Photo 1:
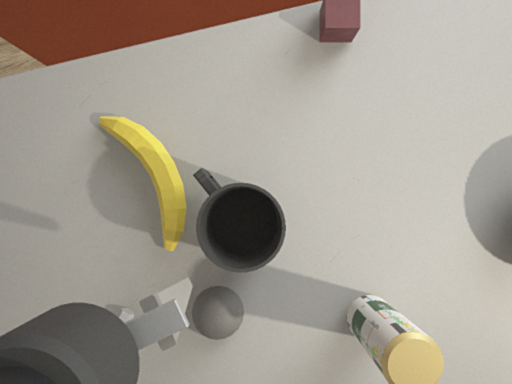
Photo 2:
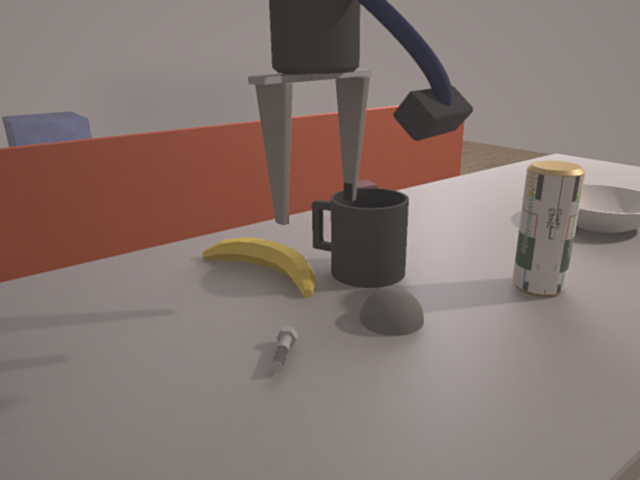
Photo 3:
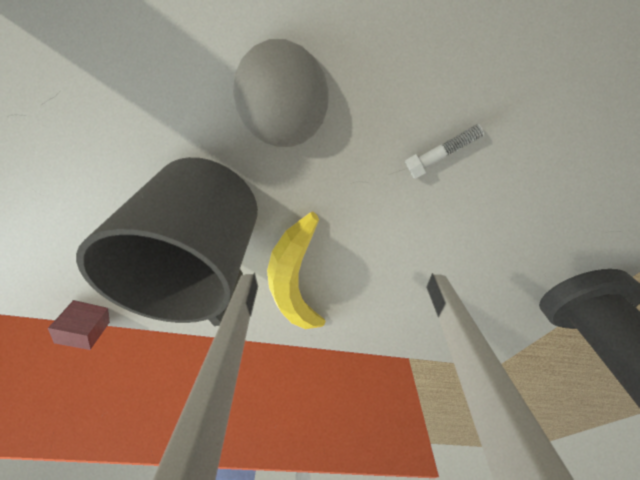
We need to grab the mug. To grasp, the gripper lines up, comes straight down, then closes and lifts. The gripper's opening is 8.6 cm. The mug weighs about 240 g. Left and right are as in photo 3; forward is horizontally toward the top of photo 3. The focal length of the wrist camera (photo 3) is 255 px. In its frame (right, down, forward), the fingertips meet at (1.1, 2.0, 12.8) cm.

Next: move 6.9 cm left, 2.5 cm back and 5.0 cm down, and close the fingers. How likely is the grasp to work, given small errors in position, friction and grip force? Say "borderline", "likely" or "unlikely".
likely

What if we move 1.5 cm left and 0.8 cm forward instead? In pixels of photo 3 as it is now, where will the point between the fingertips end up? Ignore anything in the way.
(313, 269)

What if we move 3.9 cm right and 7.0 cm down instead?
(391, 204)

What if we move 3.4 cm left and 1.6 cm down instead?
(279, 257)

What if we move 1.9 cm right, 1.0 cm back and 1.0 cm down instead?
(374, 278)

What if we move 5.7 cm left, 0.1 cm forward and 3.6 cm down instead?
(244, 232)

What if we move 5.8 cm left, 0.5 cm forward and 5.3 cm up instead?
(176, 391)

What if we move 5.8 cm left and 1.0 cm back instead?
(232, 291)

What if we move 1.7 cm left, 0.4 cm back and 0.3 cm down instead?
(308, 279)
